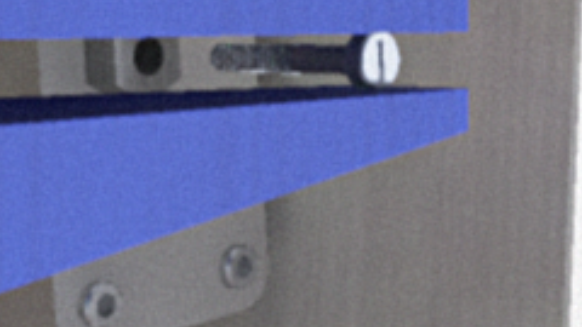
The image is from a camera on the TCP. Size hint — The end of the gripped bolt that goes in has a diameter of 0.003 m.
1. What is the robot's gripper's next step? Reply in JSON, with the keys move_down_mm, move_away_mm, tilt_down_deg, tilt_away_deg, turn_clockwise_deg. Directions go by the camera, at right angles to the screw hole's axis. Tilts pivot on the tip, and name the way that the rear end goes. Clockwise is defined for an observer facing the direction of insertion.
{"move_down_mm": 0.1, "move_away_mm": -0.1, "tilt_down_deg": 0, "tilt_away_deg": 0, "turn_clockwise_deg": 0}
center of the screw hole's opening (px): (148, 56)
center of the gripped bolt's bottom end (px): (219, 57)
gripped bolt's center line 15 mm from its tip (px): (326, 59)
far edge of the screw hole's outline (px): (163, 56)
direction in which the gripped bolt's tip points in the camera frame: [-0.77, 0.00, 0.64]
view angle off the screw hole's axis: 41°
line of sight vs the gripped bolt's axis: 43°
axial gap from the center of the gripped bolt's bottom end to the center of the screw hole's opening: 11.0 mm
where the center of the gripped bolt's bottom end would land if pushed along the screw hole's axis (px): (148, 55)
